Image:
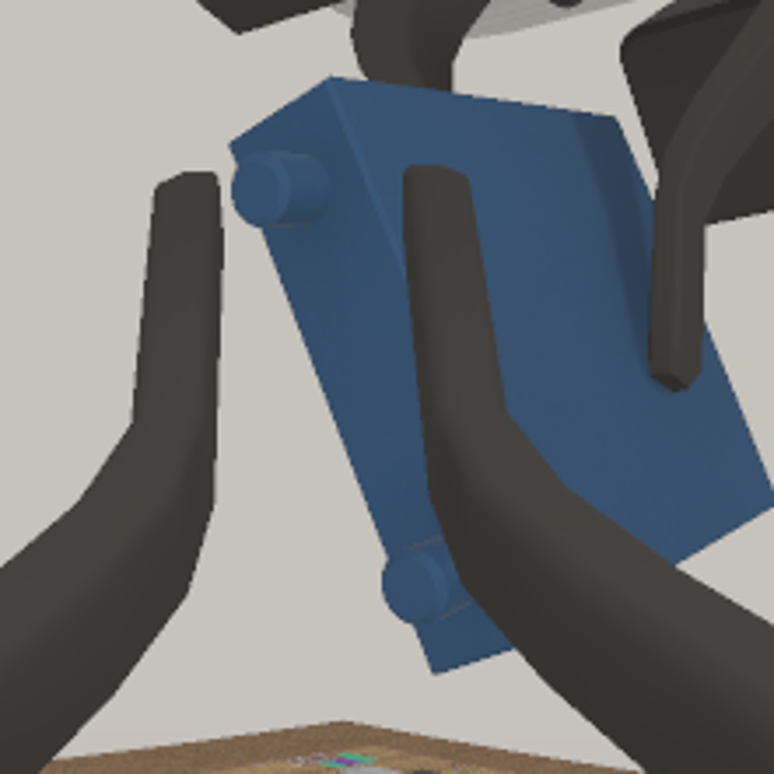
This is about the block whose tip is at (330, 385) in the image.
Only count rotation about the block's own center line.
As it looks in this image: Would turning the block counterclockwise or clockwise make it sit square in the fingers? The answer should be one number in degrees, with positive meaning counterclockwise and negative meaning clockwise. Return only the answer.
-16
